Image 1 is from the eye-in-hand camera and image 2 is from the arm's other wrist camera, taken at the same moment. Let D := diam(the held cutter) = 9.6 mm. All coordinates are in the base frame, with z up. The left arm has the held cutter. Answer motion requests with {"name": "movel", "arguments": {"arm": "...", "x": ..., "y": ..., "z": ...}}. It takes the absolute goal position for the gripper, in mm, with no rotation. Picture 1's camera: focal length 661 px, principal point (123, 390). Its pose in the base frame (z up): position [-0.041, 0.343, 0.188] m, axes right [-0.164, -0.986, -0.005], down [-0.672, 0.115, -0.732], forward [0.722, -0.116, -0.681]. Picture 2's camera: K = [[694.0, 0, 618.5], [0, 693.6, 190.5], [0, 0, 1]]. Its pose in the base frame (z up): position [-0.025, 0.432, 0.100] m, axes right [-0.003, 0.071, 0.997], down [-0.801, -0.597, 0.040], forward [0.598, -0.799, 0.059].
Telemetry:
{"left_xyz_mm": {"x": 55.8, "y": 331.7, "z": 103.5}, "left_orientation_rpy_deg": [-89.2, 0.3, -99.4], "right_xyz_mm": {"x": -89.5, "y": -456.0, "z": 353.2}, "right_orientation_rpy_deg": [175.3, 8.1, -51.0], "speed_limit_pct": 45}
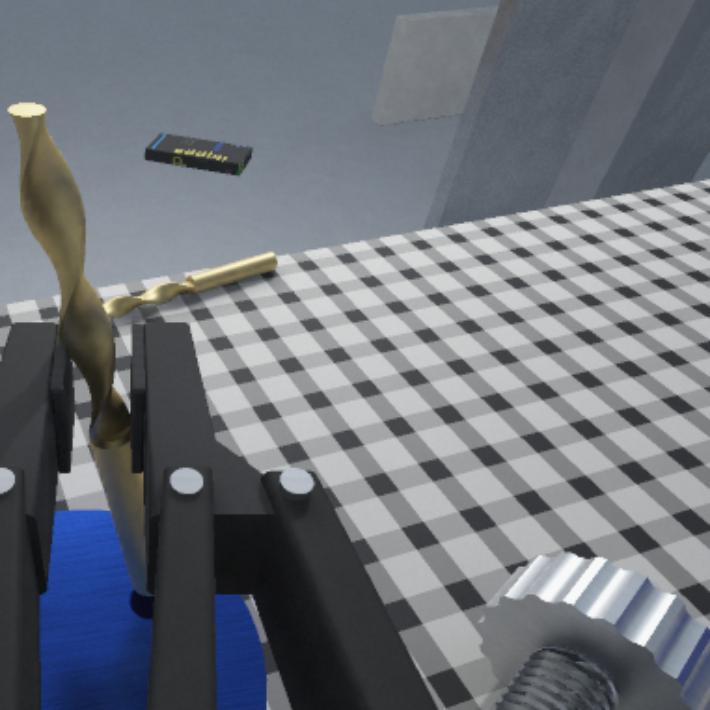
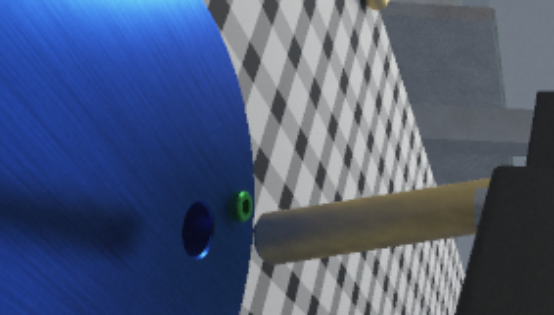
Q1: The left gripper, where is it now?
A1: {"x": 55.8, "y": 331.7, "z": 103.5}
